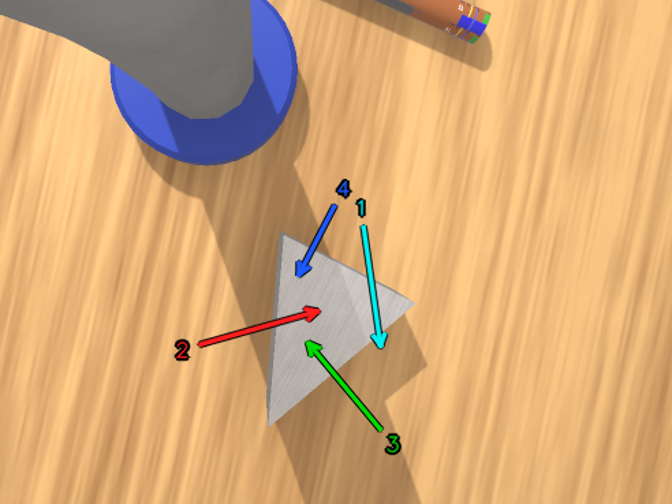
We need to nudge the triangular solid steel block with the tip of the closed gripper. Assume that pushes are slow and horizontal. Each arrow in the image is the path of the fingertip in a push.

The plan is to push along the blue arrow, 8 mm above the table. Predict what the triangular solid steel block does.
It slides, and turns counterclockwise by about 20° (seen from above).
